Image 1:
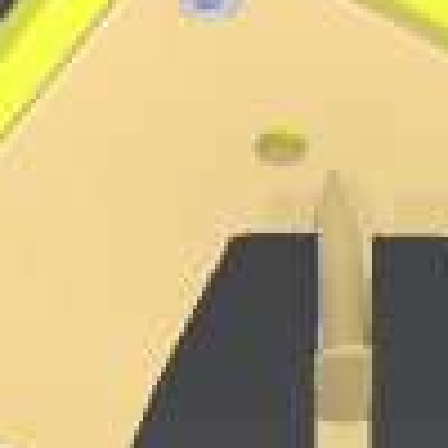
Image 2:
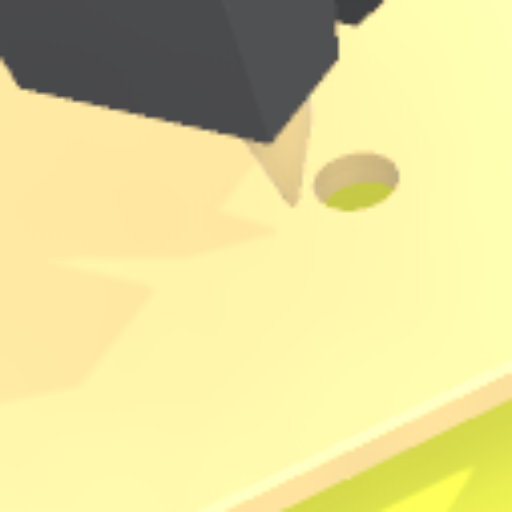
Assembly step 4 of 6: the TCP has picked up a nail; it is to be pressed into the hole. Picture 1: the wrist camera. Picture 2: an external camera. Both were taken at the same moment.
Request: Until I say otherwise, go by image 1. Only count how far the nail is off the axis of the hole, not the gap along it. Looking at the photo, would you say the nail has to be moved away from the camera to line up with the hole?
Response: No
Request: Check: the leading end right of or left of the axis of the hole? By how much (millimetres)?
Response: 4.7 mm right
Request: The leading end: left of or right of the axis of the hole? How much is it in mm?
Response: 4.7 mm right
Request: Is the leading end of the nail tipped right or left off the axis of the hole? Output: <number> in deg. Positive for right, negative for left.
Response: -2
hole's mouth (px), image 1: (281, 148)
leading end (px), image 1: (330, 172)
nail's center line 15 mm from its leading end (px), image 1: (340, 291)
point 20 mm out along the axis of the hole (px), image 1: (282, 309)
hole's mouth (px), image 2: (356, 181)
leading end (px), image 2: (292, 202)
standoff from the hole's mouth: 2.2 mm
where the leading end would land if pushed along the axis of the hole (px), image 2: (298, 231)
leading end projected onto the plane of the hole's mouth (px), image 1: (330, 155)
